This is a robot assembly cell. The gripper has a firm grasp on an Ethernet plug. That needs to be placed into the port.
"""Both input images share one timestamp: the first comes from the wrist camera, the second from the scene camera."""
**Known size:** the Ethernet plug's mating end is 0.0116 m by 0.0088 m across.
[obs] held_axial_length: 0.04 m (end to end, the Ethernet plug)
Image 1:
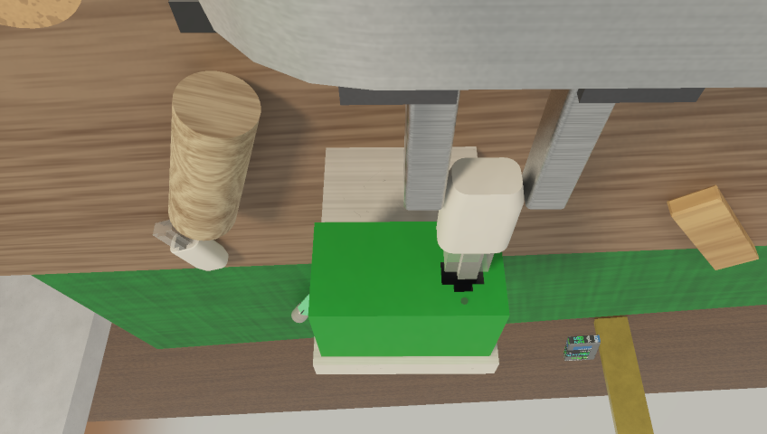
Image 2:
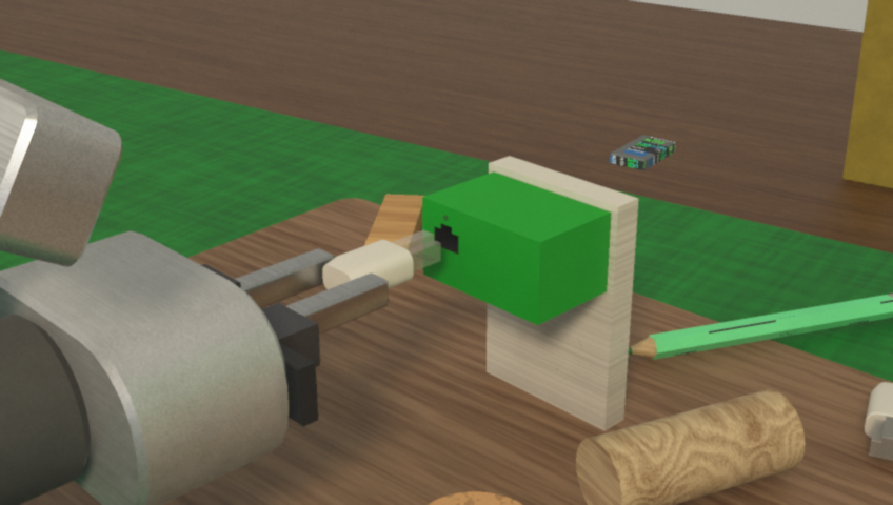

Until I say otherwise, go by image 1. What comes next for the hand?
It's lined up and straight, so push it straight in.
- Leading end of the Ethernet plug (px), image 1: [465, 260]
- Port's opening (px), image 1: [462, 273]
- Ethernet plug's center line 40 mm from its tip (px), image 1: [486, 177]
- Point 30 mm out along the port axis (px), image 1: [475, 219]
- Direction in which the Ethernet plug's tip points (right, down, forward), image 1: [0.01, 0.51, 0.86]
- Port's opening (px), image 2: [446, 240]
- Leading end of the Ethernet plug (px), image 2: [429, 246]
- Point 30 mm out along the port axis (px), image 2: [380, 265]
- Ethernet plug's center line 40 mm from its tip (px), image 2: [338, 281]
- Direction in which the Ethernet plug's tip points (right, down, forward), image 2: [0.72, -0.29, 0.63]
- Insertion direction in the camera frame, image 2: [0.72, -0.29, 0.63]
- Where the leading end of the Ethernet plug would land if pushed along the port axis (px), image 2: [446, 240]
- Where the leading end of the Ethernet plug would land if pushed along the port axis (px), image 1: [462, 273]

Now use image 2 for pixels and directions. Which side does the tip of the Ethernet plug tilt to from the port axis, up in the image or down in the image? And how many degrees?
0 deg
